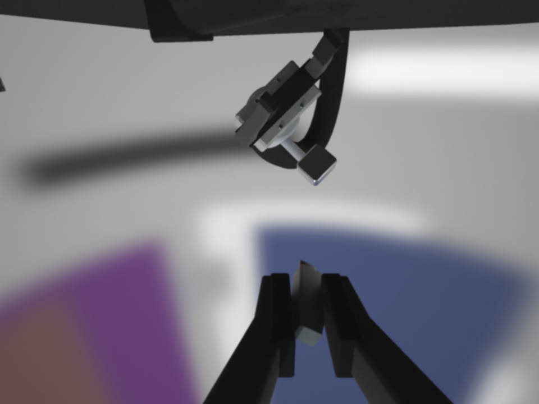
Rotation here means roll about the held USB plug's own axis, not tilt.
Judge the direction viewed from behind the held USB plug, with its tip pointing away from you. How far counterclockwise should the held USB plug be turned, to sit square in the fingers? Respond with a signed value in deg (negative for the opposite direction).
26

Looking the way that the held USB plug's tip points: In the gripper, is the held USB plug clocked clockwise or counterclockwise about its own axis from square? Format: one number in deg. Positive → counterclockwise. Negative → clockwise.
-26

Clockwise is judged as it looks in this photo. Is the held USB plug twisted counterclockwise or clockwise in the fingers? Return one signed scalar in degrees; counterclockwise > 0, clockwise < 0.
-26
